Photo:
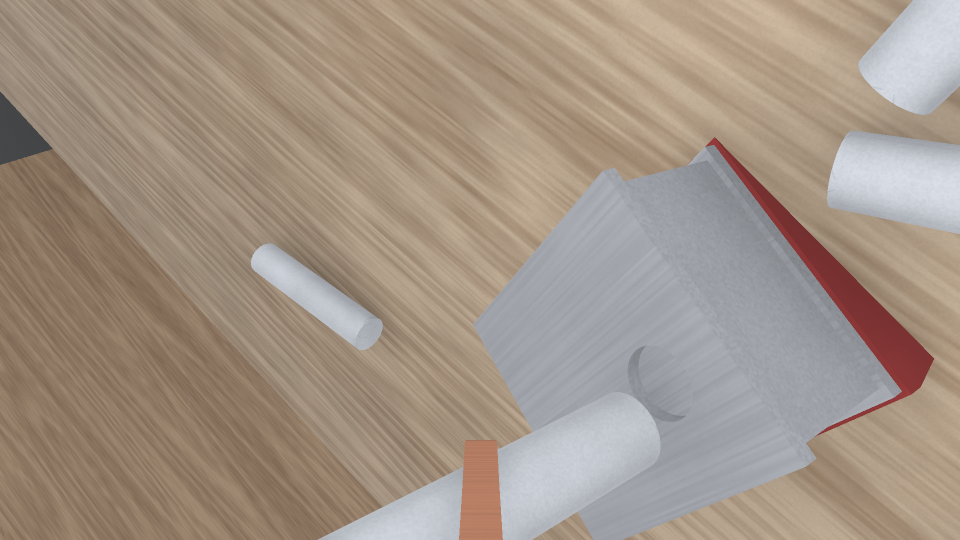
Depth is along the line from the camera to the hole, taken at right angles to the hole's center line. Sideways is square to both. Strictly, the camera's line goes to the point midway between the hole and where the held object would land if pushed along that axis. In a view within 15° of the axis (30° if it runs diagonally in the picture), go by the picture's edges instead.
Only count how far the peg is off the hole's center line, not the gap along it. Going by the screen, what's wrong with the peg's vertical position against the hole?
It's low

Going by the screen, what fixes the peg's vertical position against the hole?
Bring it higher

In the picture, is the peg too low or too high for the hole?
It's too low in the picture.
